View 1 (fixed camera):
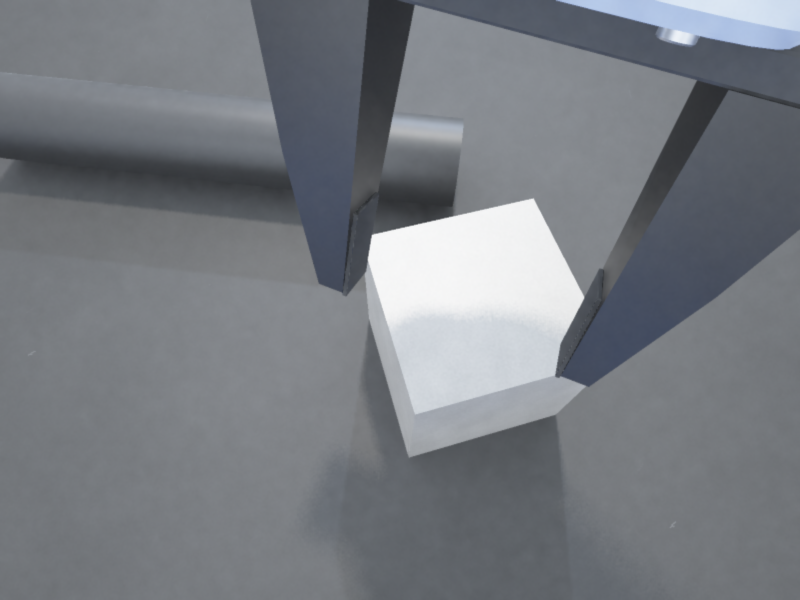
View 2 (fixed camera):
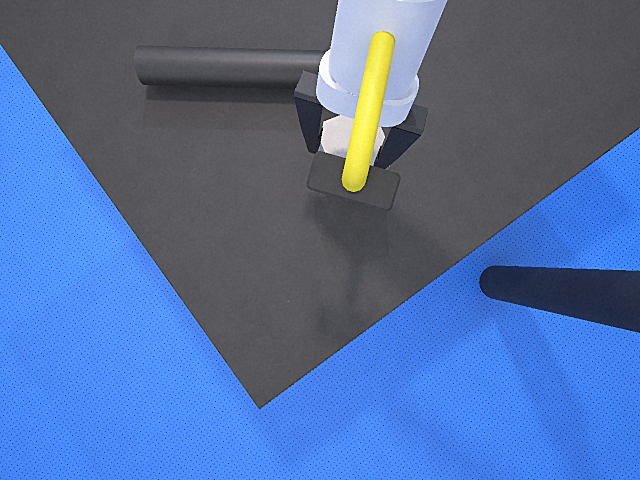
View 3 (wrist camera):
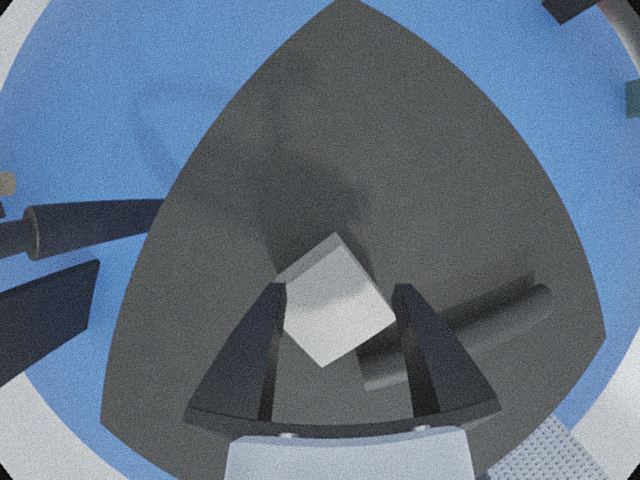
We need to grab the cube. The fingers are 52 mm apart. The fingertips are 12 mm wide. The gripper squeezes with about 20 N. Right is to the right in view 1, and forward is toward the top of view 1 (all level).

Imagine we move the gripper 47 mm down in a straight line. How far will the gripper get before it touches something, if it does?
About 22 mm
